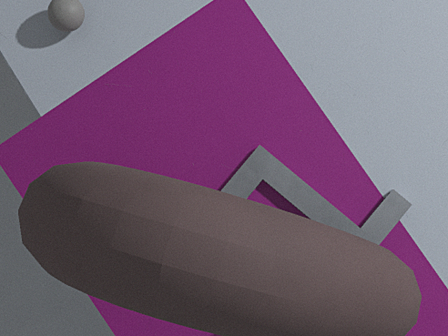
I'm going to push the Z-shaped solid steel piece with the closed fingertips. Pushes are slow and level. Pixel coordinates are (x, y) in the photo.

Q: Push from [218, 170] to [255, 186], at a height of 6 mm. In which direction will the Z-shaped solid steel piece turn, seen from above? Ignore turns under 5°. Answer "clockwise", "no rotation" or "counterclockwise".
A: no rotation
